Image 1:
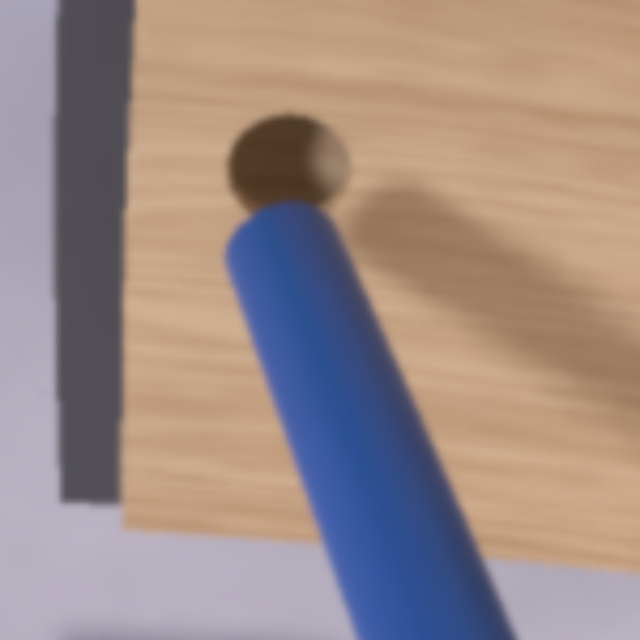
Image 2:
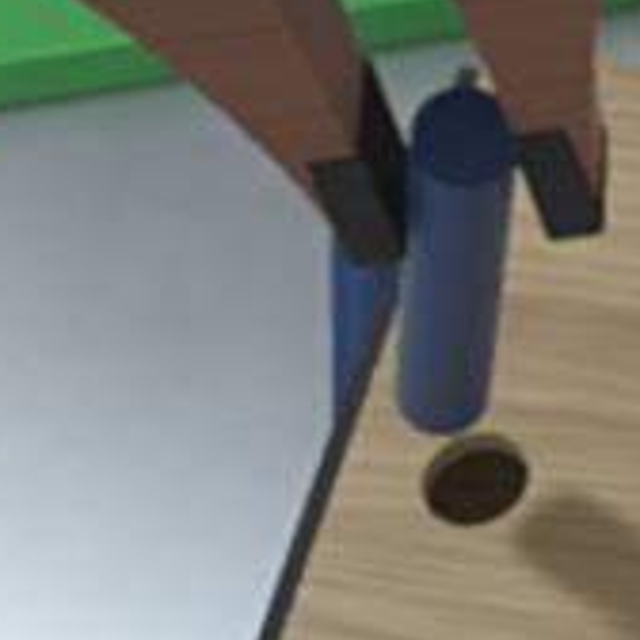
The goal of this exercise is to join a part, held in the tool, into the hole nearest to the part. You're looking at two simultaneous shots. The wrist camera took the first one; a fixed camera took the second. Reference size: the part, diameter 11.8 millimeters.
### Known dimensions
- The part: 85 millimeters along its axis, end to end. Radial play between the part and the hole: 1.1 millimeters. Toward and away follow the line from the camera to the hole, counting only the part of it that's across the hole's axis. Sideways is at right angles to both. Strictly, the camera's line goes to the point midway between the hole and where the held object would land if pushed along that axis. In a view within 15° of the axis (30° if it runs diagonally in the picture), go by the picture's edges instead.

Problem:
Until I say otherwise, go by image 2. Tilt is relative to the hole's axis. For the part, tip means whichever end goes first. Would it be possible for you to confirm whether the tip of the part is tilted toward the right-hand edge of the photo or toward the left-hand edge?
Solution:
It is tilted toward the left-hand edge.

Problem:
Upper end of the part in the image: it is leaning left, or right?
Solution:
right

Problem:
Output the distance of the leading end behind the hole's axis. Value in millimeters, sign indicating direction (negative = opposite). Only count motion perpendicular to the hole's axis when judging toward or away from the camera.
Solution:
0

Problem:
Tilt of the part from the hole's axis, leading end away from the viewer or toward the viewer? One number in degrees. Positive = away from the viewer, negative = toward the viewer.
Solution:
20

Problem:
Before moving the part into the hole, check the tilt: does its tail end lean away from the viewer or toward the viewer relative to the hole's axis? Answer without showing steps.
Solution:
Toward
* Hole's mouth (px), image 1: (288, 170)
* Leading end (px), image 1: (282, 249)
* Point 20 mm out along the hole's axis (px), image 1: (280, 245)
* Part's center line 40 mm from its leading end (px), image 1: (402, 552)
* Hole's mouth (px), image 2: (475, 479)
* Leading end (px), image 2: (442, 391)
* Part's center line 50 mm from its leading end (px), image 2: (454, 251)
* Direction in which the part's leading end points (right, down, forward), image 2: [-0.15, 0.40, 0.90]
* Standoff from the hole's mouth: 21 mm
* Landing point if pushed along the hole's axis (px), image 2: (476, 481)
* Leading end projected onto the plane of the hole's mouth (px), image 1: (290, 172)

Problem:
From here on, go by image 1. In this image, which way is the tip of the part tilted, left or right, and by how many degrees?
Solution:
Left, 17 degrees

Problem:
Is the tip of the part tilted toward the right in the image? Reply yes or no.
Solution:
no
